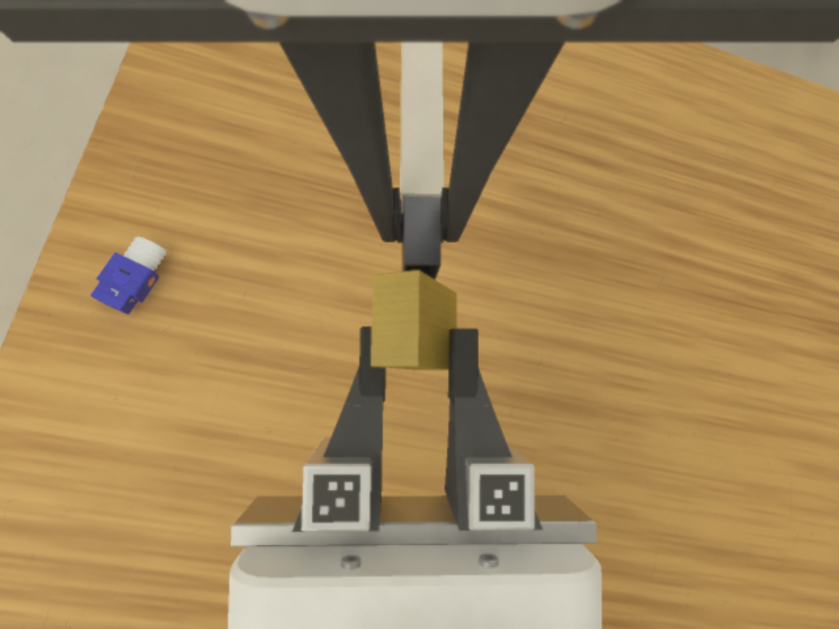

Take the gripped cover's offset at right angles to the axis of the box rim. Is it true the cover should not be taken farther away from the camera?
No
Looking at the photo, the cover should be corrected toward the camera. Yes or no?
No
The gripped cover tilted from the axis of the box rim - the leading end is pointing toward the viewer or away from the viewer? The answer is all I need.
Toward
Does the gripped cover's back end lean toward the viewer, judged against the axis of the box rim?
No
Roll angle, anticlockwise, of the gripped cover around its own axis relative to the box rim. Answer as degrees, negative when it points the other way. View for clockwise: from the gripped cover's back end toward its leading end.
+26
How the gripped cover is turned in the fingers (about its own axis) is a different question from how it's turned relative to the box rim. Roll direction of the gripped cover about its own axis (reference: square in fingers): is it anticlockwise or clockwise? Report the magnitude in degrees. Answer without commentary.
Anticlockwise, 26°
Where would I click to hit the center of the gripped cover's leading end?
(418, 283)
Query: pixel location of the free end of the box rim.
(419, 277)
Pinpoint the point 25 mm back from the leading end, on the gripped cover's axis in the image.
(417, 366)
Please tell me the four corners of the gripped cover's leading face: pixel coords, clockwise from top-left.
(373, 273), (419, 269), (457, 292), (418, 295)
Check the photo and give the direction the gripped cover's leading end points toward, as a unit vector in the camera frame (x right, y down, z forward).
[0.01, -0.99, 0.15]
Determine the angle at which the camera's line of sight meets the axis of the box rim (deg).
75°
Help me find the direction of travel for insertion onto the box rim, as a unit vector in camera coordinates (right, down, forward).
[0.00, -0.98, 0.18]
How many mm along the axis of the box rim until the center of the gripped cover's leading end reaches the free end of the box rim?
3.4 mm
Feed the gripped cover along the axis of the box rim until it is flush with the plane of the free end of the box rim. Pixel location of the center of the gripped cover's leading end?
(418, 273)
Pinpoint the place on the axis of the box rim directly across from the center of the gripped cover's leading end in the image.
(419, 288)
